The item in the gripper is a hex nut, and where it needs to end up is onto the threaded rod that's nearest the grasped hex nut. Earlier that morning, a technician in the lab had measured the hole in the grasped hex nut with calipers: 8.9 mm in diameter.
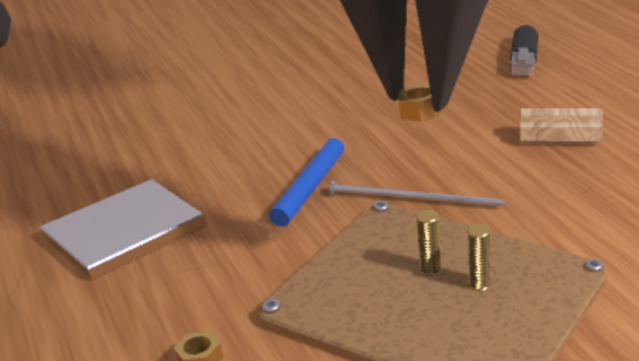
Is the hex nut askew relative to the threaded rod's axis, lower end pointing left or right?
right
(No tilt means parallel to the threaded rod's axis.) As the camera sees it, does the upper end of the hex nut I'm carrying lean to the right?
No
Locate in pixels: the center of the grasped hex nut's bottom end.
(421, 113)
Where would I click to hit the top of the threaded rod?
(427, 215)
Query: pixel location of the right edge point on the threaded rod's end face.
(438, 215)
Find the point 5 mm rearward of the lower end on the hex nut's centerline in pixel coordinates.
(419, 98)
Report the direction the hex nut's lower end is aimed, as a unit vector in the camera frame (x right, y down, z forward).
[0.11, 0.82, 0.56]
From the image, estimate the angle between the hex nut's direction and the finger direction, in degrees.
6
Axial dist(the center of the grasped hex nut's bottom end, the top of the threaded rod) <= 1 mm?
no
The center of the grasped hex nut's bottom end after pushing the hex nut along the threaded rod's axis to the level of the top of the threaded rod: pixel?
(426, 215)
